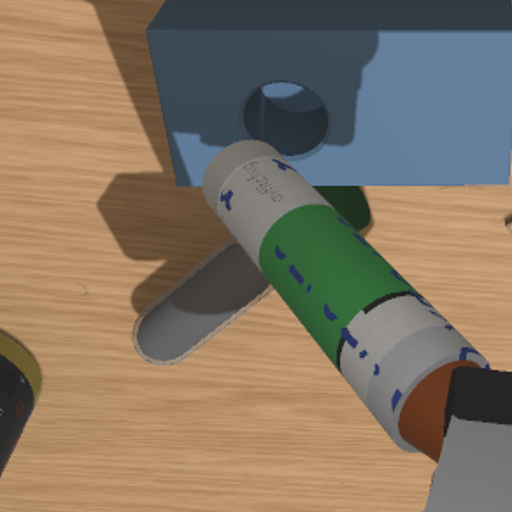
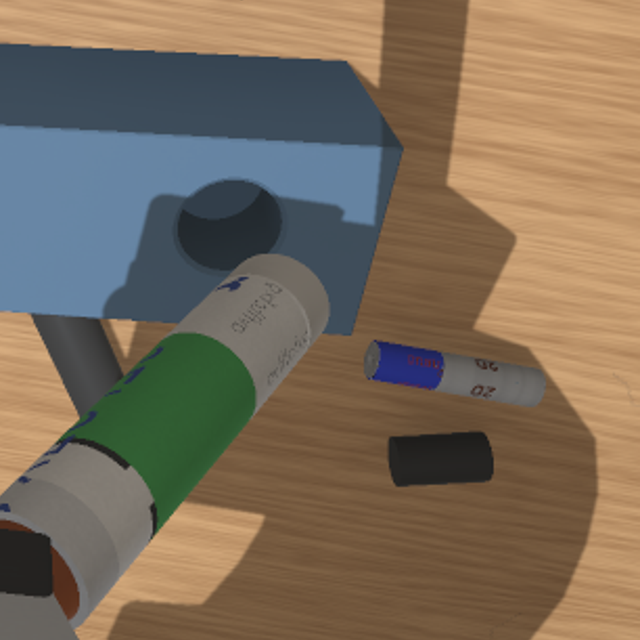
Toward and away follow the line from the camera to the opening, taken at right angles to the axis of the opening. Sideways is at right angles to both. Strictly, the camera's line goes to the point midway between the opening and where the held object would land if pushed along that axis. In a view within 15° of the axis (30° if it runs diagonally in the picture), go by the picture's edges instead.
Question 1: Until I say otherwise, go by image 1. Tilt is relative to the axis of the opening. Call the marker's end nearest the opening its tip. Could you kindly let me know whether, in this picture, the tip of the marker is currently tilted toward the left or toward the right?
The tip is tilted toward the left.
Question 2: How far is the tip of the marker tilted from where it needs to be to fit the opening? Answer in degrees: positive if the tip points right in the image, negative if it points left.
-29°
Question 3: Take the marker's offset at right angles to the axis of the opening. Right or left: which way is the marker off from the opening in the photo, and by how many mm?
Left, 5.8 mm
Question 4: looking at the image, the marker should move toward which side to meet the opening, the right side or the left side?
the right side
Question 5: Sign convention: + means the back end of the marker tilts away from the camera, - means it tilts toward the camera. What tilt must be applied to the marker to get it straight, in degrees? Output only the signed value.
+14
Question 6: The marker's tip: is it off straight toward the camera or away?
Away, by 14°.
